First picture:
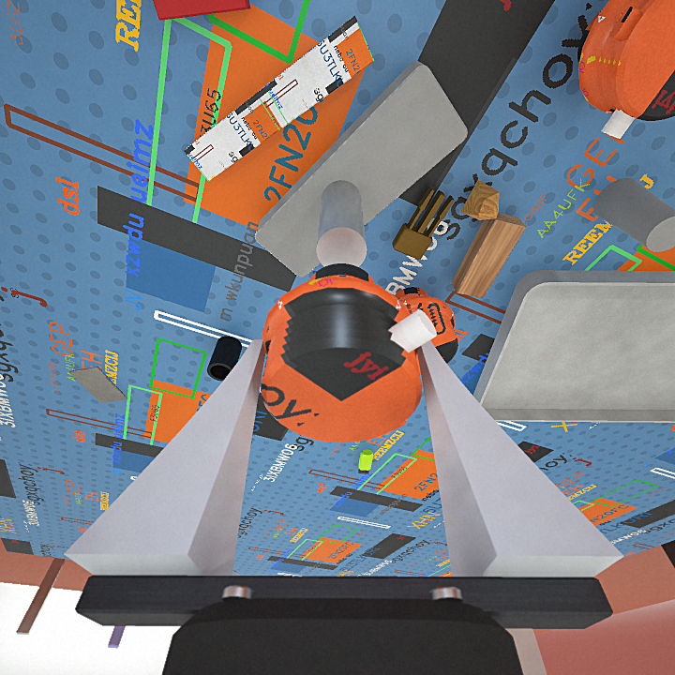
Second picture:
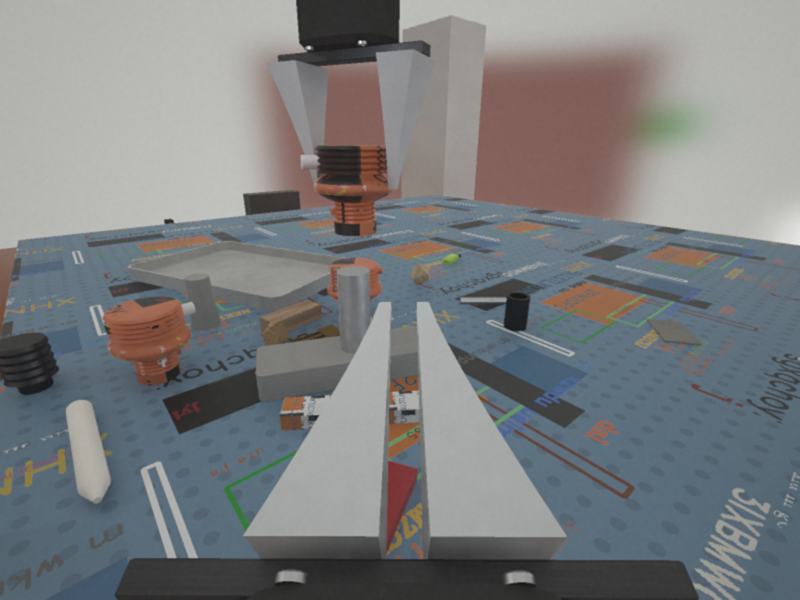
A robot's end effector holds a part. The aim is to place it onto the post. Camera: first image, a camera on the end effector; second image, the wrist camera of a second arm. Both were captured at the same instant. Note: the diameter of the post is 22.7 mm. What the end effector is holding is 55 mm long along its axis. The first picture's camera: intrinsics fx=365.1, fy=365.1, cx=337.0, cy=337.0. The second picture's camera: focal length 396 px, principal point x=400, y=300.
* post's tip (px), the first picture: x=341, y=251
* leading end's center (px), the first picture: x=341, y=294
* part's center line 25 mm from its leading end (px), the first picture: x=341, y=334
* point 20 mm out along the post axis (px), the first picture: x=341, y=275
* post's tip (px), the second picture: x=352, y=271
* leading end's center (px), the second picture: x=355, y=231
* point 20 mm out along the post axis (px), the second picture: x=351, y=242
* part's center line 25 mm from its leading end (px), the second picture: x=354, y=194
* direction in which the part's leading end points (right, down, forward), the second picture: [-0.01, 0.93, 0.37]
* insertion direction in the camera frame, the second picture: [-0.01, 0.93, 0.37]
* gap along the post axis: 26 mm
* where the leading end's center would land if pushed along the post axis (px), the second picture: x=356, y=269
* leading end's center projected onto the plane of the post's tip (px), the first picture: x=341, y=260
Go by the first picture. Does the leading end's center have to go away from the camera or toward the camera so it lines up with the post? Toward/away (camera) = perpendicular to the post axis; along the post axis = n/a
toward
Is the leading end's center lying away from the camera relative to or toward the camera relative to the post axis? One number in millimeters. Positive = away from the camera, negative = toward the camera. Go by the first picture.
5
